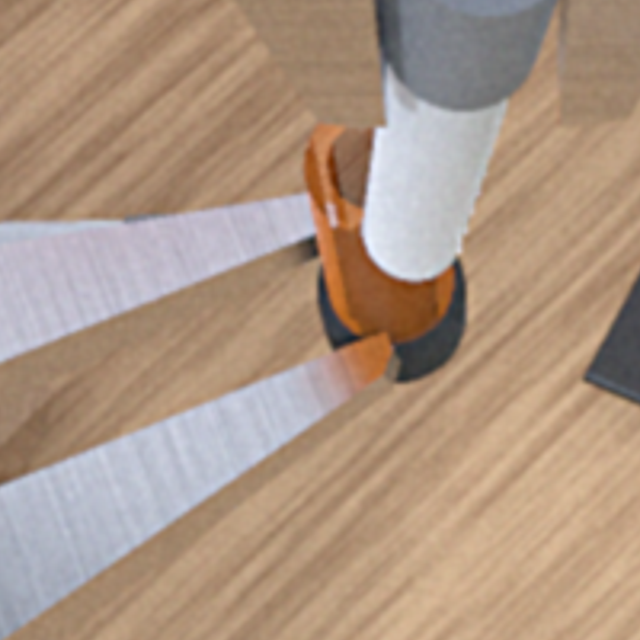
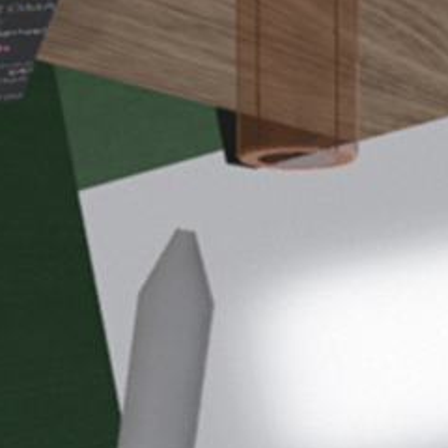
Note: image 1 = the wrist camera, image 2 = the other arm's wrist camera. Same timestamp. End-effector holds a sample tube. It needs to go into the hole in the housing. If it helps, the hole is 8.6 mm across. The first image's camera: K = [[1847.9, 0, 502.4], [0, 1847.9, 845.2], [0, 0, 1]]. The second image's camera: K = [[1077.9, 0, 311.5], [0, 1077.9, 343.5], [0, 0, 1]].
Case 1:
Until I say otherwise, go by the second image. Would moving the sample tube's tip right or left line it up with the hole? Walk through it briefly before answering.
Tip at (185, 230), hole at (297, 159)
Gap along the axis ≈ 7.6 mm
Pushed straight in, it lands at (185, 157)
Its miss has a component of 112.3 px left
Scale that way ≈ 9.46 px/mm
Offset = 112.3 / 9.46 = 11.9 mm
Final answer: Right
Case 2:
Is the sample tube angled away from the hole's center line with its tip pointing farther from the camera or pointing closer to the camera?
Closer
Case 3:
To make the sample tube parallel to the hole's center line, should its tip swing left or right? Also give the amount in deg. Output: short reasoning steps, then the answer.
Tip at (185, 230)
20 mm back along its center line: (160, 417)
If it were straight, that would be at (186, 420)
The difference has a component of 26.5 px left
At about 9.55 px/mm, that's 26.5 / 9.55 = 2.8 mm
Its back end leans asin(2.8 / 20) = 8° that way, so its tip points right
Final answer: 8° left
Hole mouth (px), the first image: (374, 163)
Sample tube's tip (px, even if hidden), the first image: (407, 254)
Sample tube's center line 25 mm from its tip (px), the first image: (430, 155)
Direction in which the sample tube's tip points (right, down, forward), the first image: [-0.12, -0.03, 0.99]
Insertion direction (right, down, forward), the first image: [-0.01, 0.08, 1.00]
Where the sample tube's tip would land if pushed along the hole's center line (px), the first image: (410, 288)
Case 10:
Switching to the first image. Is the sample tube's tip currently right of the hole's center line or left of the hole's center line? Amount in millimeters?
1.9 mm right
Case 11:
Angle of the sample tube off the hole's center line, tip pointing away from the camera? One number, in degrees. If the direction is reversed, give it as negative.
+7
